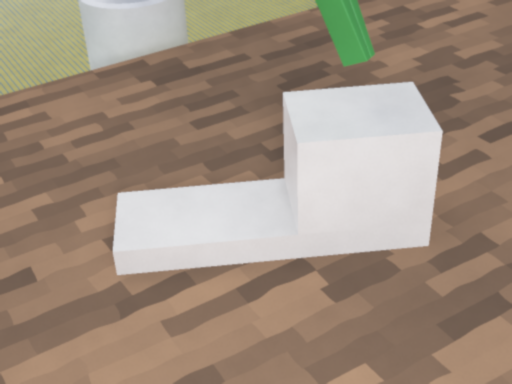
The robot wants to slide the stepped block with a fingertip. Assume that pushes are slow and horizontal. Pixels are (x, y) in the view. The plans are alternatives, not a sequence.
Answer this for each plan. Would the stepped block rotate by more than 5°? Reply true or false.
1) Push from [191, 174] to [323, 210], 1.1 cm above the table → true
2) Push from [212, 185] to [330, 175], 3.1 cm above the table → false
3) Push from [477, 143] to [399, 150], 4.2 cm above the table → false
